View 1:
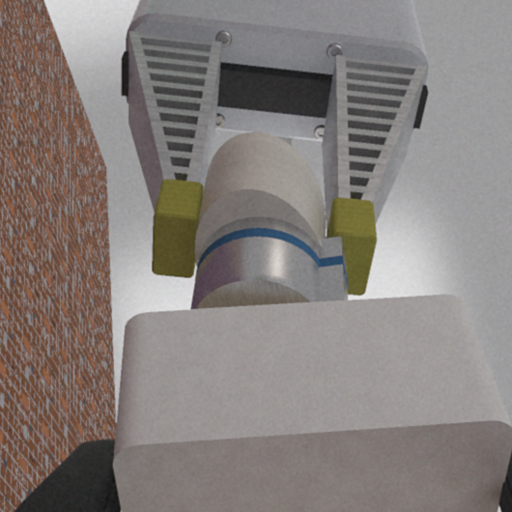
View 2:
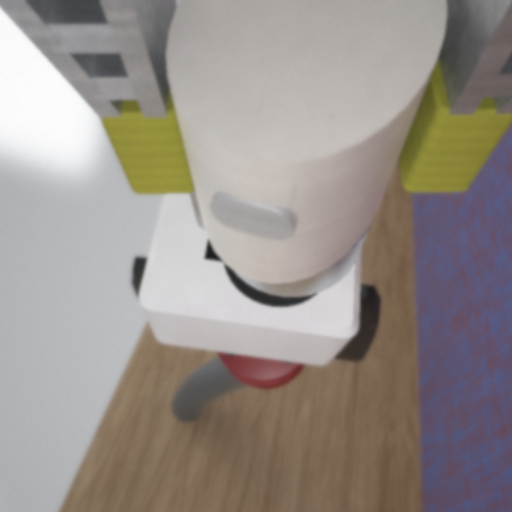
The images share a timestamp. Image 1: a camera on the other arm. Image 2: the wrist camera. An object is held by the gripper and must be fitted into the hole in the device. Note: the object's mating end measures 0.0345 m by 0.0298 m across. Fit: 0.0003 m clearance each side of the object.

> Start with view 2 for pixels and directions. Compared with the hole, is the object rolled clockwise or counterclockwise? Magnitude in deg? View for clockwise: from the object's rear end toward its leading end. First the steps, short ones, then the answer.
Across its leading end, its midline runs from [218, 218] to [365, 256]
Matched to the hole, that would run from [215, 230] to [367, 244]
So it's rolled about 11° clockwise
Answer: 11 degrees clockwise

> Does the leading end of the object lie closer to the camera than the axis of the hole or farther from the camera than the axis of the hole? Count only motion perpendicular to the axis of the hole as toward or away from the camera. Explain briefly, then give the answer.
View 2: leading end at [290, 237], hole at [277, 257]
View 1: leading end at [256, 330], hole at [266, 383]
Let g be the gap along the axis, d the offset away from view 2's camera, and s the offset to the right in view 2
s ≈ 1.7 mm
In view 2 it looks 4.8 mm out along the axis: 0.51 g + 0.86 d - 0.01 s = 4.8
In view 1 it looks 11.5 mm out along the axis: 0.72 g + 0.69 d - 0.06 s = 11.5
Solving: g = 24.9 mm, d = -9.2 mm
Answer: Closer

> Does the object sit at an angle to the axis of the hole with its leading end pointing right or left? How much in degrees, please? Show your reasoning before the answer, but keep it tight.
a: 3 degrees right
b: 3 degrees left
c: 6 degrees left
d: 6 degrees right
Leading end at [290, 237]
30 mm back along its center line: [300, 126]
If it were straight, that would be at [322, 129]
The difference has a component of 22.2 px left
At about 6.69 px/mm, that's 22.2 / 6.69 = 3.3 mm
Its rear end leans asin(3.3 / 30) = 6° that way, so its leading end points right
Answer: d
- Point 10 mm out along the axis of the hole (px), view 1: [263, 347]
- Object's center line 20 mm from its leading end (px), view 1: [261, 272]
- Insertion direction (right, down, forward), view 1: [0.08, 0.60, -0.80]
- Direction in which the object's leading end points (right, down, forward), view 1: [-0.03, 0.61, -0.79]
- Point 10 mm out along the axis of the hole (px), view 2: [282, 237]
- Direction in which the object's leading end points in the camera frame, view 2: [0.01, 0.38, 0.92]
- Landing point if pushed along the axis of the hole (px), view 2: [276, 286]
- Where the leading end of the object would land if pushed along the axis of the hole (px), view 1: [264, 417]

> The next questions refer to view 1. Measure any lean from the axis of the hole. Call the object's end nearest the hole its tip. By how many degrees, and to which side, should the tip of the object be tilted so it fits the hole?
6° to the right

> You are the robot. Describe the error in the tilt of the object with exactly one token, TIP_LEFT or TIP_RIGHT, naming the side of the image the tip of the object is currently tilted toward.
TIP_LEFT
